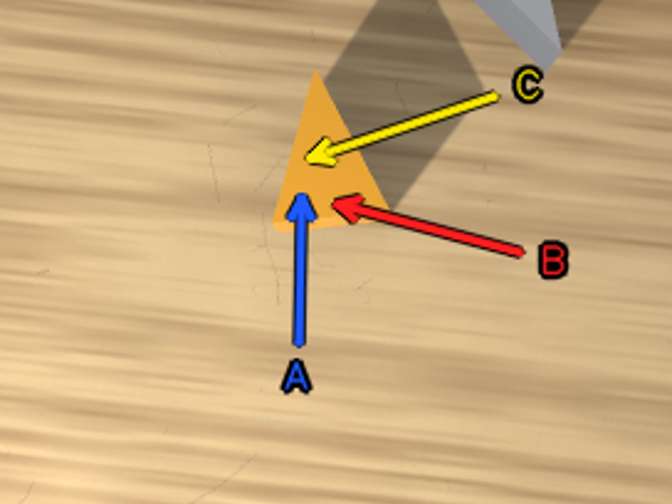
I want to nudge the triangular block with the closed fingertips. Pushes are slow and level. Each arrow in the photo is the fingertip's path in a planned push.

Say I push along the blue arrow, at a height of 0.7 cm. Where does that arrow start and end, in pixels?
From [299, 342] to [301, 197]

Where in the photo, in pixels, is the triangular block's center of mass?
[326, 174]

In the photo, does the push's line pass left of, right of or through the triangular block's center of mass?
Left of it

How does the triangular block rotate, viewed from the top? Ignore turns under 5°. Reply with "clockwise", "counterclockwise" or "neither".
clockwise
